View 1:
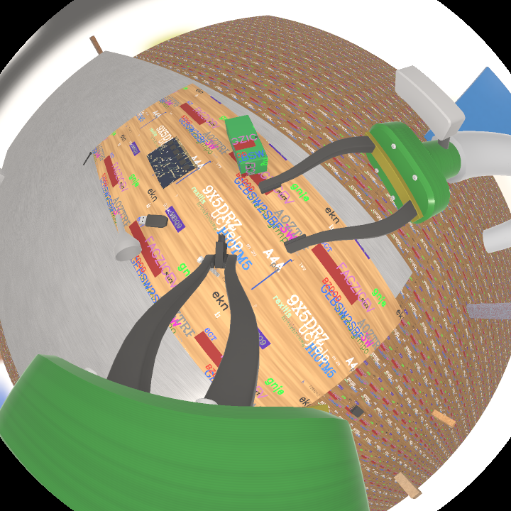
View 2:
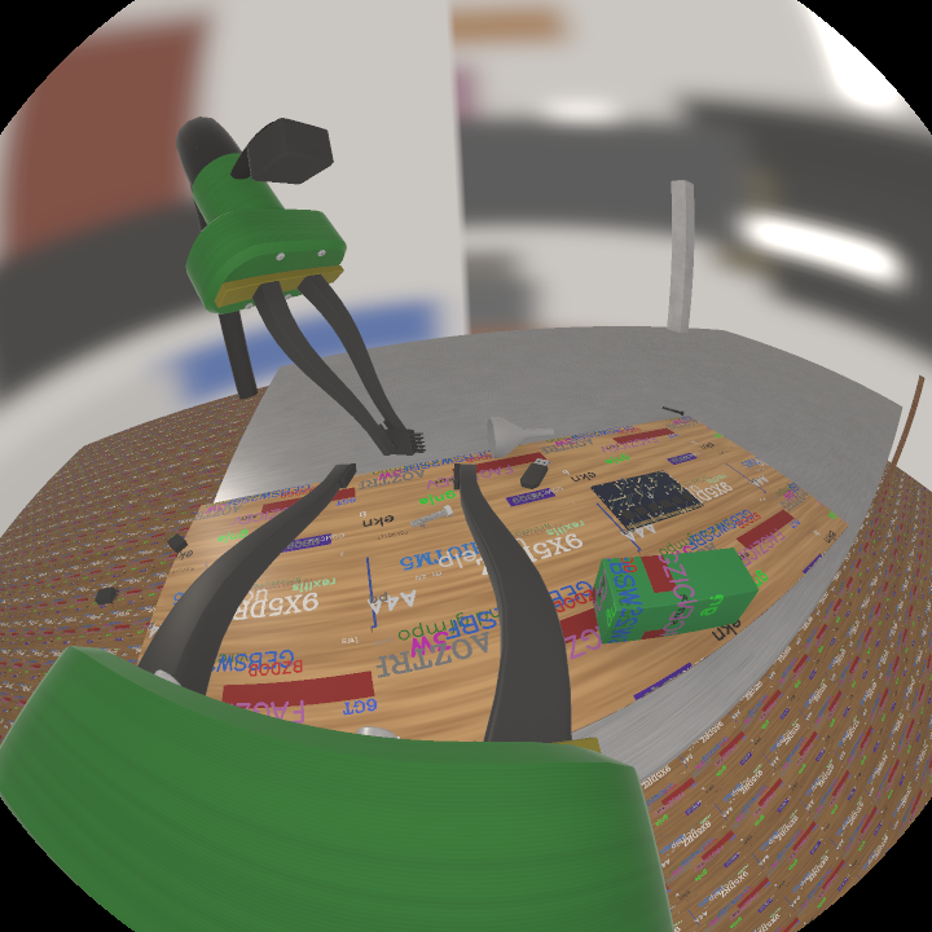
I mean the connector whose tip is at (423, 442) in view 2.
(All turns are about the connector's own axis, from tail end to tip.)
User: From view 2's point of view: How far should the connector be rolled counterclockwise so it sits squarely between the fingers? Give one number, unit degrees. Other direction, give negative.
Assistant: 3.9
